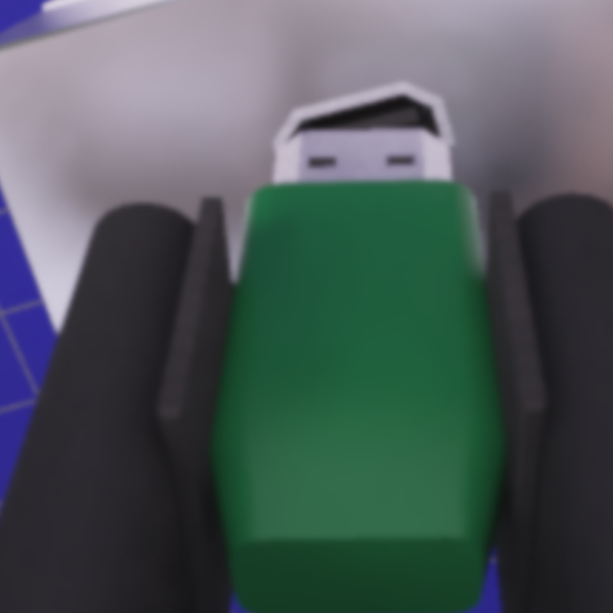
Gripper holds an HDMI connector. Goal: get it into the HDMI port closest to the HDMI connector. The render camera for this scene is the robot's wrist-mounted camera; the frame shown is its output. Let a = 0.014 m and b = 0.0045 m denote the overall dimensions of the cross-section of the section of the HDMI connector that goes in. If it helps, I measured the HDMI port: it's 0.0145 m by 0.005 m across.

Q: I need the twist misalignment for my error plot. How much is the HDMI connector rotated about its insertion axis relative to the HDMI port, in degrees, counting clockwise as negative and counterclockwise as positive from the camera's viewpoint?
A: -16°

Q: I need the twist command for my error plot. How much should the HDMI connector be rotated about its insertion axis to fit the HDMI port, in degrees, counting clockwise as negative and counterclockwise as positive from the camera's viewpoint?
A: 16°

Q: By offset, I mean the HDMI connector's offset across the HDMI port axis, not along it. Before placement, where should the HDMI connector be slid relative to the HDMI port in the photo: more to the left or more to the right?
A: It should be slid more to the left.

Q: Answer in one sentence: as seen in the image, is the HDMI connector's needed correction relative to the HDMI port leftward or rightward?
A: Its needed correction is leftward.

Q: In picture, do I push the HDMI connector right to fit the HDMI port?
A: No

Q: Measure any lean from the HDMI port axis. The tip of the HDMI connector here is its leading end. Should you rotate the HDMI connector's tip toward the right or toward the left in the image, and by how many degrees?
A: Toward the right, 11°

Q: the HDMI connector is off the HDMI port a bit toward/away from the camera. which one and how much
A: toward, 2.5 mm

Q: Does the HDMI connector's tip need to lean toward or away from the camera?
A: It needs to lean away from the camera.

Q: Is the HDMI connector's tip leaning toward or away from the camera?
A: It's leaning toward the camera.
